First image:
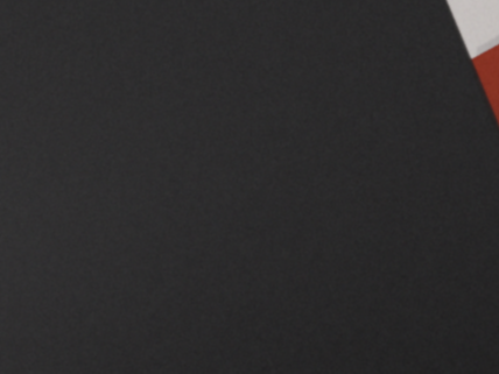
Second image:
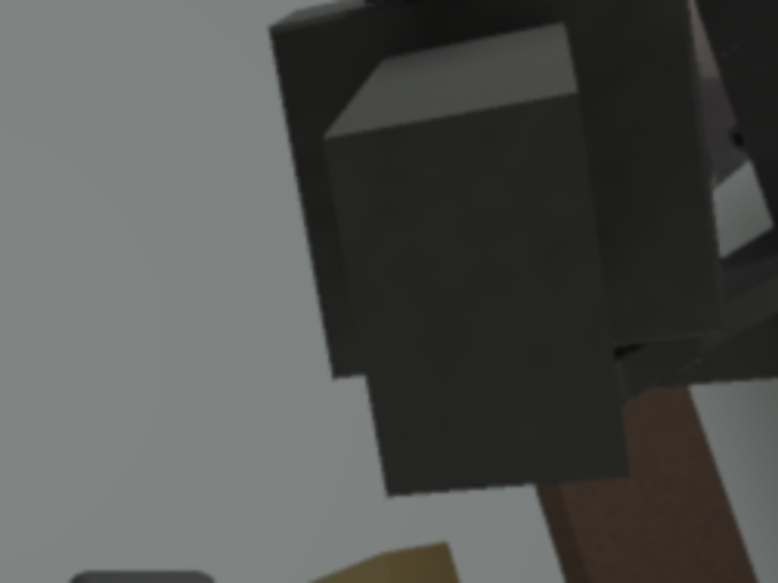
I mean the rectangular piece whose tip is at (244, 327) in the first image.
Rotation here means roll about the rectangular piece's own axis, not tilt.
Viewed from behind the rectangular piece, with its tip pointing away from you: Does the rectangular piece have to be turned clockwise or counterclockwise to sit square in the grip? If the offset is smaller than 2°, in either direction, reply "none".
Clockwise

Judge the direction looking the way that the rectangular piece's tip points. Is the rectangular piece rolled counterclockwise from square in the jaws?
Yes

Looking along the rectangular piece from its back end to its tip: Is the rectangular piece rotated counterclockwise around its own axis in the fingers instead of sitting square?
Yes
